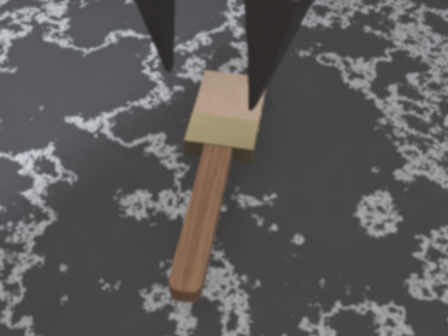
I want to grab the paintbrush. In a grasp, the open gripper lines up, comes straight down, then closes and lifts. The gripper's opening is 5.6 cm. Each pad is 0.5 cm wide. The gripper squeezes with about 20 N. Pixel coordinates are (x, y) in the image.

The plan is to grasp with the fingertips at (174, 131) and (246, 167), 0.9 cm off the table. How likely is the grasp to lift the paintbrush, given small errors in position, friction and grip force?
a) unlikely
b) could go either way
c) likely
b
